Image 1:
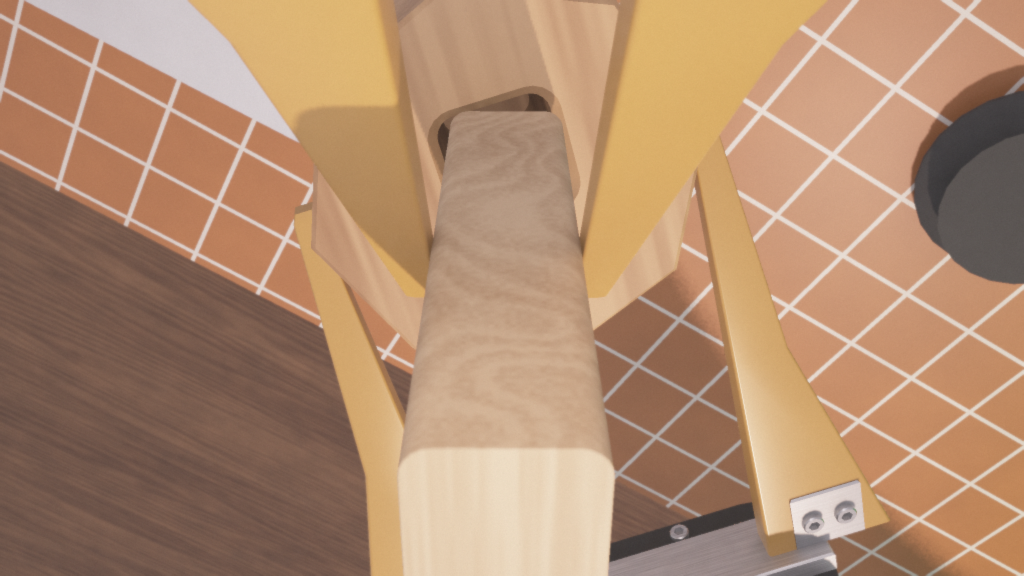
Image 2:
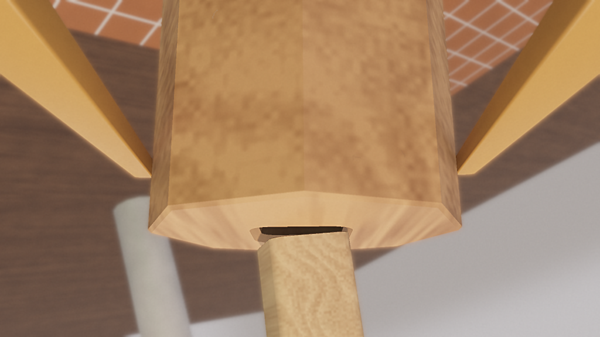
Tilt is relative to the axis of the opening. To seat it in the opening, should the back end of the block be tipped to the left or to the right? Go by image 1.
right
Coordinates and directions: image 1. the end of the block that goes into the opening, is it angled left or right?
right
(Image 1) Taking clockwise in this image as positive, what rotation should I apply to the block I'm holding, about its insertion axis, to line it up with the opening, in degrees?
-15.9°
